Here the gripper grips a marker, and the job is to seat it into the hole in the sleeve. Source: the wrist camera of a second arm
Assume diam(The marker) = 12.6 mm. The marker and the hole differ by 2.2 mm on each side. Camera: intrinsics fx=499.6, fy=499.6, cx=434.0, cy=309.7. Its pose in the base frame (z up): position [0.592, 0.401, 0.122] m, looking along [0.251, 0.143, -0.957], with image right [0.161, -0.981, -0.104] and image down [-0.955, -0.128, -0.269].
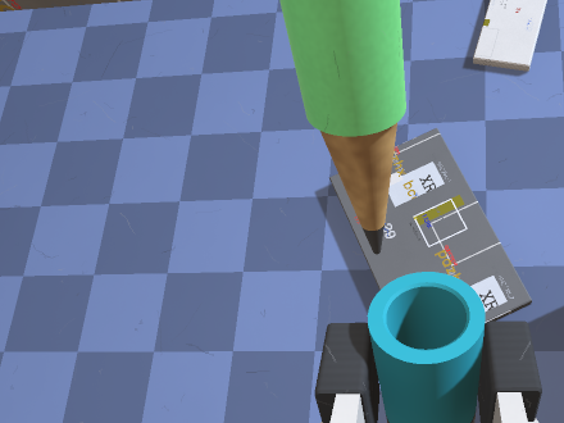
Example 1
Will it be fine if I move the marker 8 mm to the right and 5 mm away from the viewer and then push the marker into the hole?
Yes. It's already straight, so go ahead.
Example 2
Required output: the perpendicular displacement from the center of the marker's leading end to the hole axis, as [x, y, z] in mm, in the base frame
[6.4, -6.1, -2.9]
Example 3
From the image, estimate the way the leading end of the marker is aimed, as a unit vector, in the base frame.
[-0.40, 0.02, -0.92]
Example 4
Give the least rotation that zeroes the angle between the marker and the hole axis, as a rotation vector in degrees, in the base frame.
[0, 0, 0]
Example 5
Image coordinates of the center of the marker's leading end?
(377, 251)
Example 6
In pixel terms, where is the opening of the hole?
(426, 314)
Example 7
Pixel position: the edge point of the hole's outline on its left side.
(385, 318)
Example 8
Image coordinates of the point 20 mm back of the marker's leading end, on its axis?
(361, 144)
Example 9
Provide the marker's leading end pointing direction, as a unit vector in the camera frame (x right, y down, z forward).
[0.01, 0.63, 0.78]
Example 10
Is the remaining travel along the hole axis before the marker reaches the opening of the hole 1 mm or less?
No
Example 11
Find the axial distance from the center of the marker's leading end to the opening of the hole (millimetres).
24
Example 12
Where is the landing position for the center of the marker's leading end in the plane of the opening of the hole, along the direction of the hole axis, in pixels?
(389, 337)
